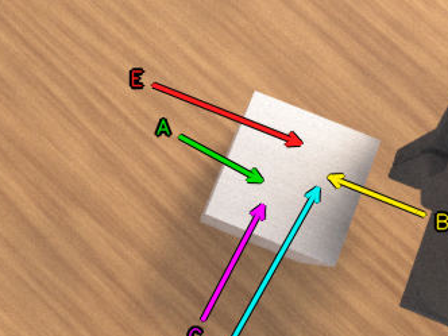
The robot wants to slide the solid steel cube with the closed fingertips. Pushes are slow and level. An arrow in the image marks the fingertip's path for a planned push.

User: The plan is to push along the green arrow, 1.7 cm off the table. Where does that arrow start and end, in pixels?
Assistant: From (180, 137) to (260, 180)

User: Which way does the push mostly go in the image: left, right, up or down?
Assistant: right

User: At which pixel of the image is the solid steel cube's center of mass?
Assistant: (279, 185)

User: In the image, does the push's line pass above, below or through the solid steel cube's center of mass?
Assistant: Through it

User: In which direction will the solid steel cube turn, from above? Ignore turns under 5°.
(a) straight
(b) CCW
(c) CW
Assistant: a
